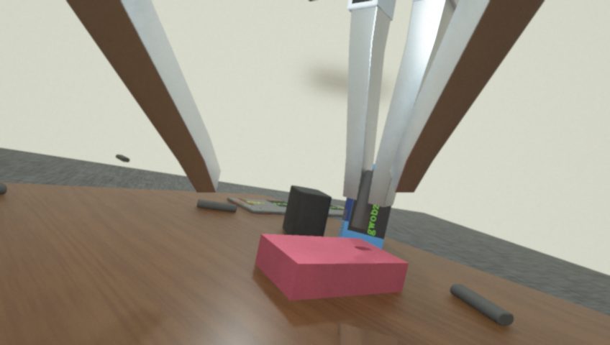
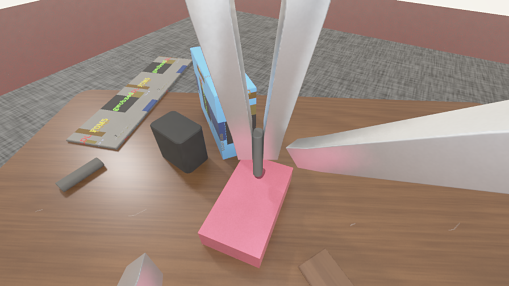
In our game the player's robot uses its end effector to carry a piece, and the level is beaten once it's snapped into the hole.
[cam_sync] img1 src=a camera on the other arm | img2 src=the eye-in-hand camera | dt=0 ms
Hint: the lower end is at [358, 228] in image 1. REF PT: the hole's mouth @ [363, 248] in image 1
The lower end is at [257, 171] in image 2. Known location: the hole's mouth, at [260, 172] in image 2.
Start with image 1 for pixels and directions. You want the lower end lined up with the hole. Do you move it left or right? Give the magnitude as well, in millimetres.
4.5 mm right
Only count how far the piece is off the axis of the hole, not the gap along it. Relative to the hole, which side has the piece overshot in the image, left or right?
Left
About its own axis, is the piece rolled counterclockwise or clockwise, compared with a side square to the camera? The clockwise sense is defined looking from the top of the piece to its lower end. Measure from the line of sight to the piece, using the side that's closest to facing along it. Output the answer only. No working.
Clockwise
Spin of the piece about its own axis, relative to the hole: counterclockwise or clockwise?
Counterclockwise
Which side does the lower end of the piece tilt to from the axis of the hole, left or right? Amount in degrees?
2° left
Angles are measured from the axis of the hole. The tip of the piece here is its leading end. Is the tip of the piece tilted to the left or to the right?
The tip is tilted to the left.
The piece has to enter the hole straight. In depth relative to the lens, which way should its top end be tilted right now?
Toward the lens
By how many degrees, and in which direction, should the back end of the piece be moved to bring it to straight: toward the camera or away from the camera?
7°, toward the camera
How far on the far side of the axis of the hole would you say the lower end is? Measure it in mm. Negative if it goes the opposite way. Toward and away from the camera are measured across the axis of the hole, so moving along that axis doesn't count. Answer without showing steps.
-6.1
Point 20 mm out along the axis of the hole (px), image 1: [371, 212]
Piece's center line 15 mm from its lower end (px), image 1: [366, 200]
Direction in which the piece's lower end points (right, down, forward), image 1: [-0.27, 0.96, -0.06]
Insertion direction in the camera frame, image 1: [-0.21, 0.98, 0.05]
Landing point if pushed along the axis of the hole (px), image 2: [257, 181]
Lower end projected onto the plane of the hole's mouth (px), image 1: [354, 248]
